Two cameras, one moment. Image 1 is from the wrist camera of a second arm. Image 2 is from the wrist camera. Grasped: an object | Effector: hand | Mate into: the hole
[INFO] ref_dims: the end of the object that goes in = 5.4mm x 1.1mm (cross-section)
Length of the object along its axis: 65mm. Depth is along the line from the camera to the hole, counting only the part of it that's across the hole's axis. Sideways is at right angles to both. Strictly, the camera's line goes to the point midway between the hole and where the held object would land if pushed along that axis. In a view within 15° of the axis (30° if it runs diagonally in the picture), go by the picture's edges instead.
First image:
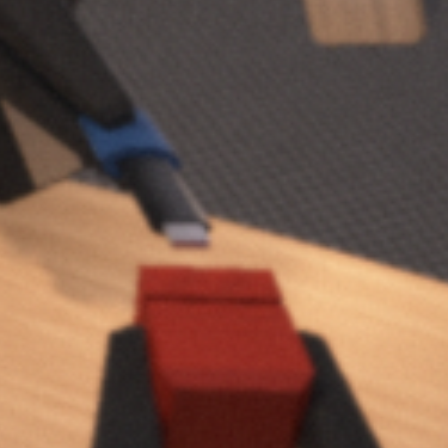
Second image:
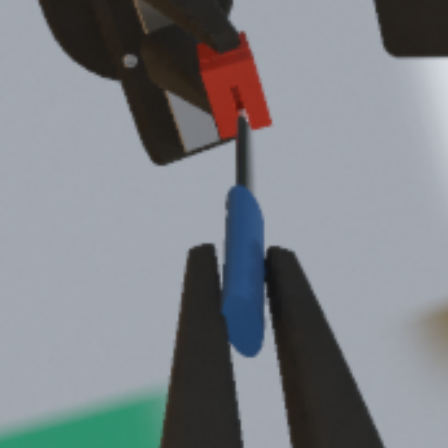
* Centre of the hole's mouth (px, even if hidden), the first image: (200, 310)
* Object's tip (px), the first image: (191, 244)
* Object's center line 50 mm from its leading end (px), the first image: (126, 140)
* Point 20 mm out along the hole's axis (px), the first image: (178, 235)
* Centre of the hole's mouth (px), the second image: (237, 99)
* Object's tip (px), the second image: (245, 120)
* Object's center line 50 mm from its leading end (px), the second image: (244, 266)
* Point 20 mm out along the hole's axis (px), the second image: (245, 133)
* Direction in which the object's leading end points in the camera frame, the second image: [0.19, -0.61, 0.77]
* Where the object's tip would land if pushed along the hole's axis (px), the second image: (239, 94)
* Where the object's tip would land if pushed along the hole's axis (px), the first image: (210, 305)

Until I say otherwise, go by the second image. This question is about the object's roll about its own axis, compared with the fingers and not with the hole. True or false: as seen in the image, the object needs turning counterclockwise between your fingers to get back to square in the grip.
False

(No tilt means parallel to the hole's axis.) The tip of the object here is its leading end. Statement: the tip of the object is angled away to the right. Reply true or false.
true

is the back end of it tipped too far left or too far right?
left

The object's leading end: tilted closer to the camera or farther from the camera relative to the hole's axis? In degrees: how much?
Closer, 4°

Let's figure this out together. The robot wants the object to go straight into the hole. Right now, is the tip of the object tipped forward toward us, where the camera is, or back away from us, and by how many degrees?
Forward toward us, 4 degrees.
